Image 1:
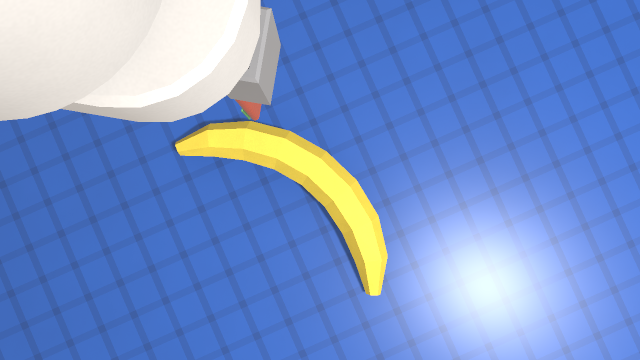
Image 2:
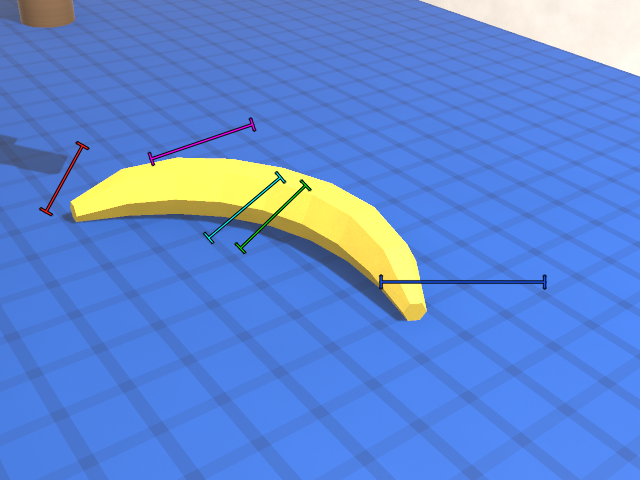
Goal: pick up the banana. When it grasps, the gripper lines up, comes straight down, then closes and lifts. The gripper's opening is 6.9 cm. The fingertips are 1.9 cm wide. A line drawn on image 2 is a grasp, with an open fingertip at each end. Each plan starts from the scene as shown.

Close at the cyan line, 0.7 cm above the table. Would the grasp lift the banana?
Yes.

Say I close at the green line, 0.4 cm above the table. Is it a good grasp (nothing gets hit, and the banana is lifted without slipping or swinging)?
Yes.
